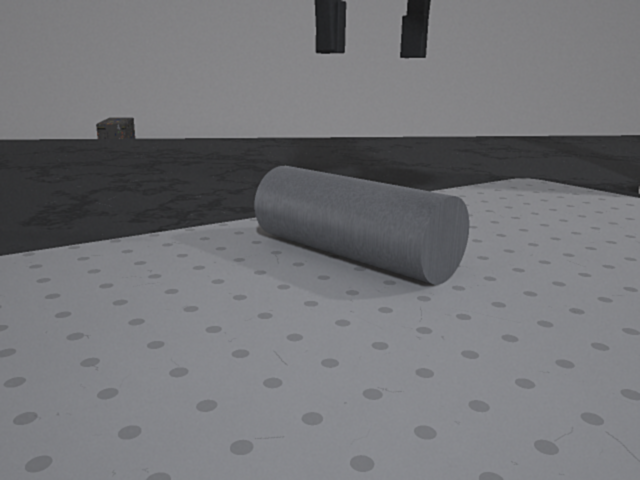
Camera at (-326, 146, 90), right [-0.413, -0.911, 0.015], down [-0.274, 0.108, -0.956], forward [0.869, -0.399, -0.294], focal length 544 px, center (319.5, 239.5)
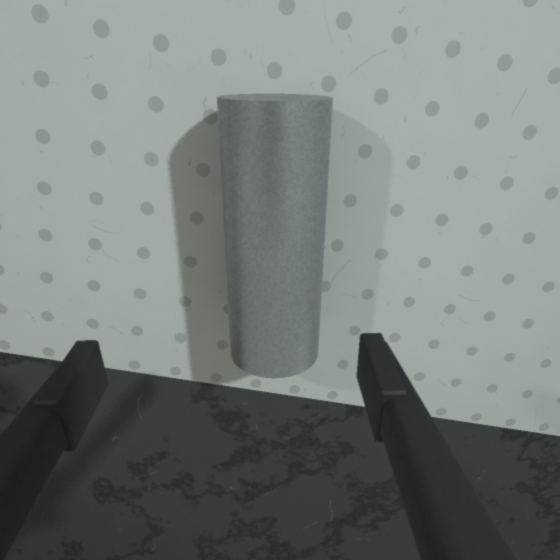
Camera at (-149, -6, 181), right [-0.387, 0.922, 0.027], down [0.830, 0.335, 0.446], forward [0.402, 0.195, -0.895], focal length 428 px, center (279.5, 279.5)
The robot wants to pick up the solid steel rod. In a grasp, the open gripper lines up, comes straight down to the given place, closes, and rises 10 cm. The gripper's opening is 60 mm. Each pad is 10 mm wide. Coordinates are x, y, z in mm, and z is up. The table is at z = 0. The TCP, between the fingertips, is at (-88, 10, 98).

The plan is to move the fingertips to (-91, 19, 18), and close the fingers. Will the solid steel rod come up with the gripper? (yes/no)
yes

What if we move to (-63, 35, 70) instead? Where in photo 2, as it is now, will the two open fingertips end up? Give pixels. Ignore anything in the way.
(193, 390) and (374, 385)

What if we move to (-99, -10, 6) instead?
(137, 188) and (284, 185)

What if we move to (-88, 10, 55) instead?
(149, 281) and (333, 276)
